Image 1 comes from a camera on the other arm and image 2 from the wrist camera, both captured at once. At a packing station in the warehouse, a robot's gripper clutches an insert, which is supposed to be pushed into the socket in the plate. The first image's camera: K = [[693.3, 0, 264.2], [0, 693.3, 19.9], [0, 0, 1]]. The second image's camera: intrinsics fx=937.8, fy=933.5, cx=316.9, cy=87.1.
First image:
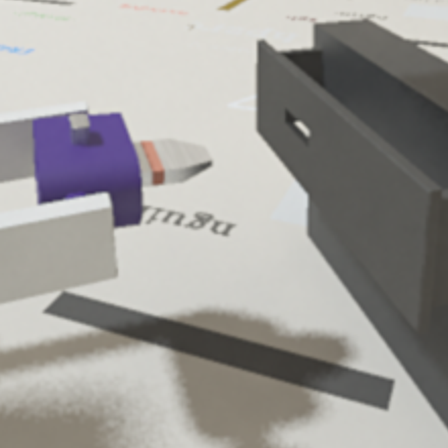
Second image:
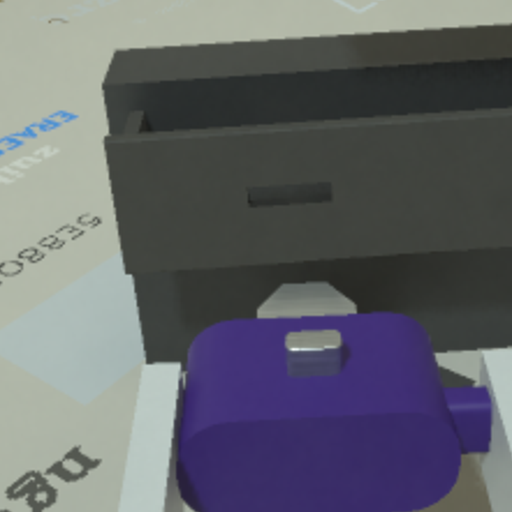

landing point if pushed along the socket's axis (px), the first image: [298, 143]
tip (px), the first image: [208, 156]
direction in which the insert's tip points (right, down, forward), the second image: [-0.06, -0.37, 0.93]
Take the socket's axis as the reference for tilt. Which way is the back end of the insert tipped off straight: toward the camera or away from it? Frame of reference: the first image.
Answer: The back end is tipped toward the camera.
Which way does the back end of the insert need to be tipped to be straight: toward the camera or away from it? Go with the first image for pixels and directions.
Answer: The back end needs to be tipped away from the camera.
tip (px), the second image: [304, 287]
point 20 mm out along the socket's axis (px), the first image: [224, 136]
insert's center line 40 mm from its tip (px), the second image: [318, 458]
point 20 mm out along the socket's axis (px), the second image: [293, 253]
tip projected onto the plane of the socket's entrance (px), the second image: [299, 212]
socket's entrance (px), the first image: [296, 126]
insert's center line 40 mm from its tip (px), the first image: [44, 174]
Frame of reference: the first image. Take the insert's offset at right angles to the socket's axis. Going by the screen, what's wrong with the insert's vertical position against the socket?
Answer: It's low
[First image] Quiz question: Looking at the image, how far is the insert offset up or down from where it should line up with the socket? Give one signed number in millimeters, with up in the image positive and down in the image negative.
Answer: -4.4 mm
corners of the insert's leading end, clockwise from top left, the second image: [282, 284], [326, 282], [326, 291], [282, 293]
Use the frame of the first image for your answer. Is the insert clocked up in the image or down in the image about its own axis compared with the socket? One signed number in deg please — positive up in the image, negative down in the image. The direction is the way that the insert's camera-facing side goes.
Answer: -2
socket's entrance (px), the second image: [290, 194]
